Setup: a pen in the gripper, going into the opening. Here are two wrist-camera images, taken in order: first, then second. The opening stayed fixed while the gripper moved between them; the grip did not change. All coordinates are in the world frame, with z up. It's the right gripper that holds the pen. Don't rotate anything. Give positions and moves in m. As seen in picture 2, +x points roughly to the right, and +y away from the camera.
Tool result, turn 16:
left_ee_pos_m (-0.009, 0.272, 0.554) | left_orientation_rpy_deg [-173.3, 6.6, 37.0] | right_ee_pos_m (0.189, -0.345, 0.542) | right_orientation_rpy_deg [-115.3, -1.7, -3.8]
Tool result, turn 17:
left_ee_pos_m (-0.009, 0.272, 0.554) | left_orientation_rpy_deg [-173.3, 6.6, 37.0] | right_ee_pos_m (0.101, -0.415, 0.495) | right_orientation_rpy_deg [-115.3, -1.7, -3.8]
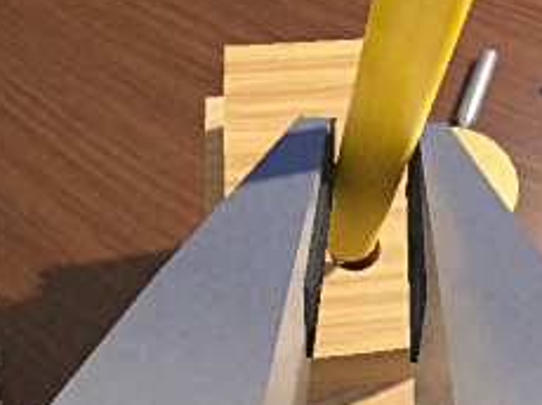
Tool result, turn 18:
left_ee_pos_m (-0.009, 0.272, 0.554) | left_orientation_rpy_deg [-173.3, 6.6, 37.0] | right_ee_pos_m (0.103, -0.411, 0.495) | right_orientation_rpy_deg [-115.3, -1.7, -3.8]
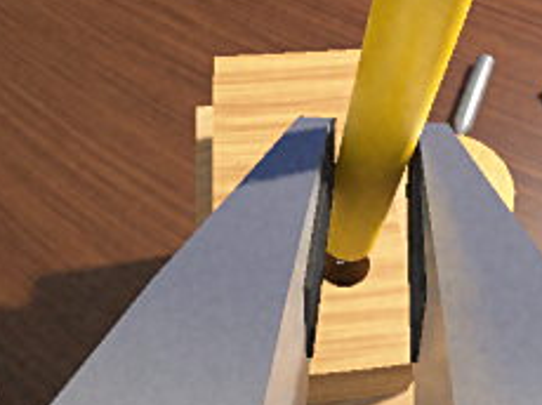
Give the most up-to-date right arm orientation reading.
[-115.3, -1.7, -3.8]
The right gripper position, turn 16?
(0.189, -0.345, 0.542)
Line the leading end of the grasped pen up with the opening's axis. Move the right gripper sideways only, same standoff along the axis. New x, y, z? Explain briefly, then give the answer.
Now at (0.103, -0.411, 0.495)
Move by (0.001, 0.000, 0.000)
x: 0.103 + 0.001 = 0.104
y: -0.411 + 0.000 = -0.411
z: 0.495 + 0.000 = 0.495
=> (0.104, -0.411, 0.495)
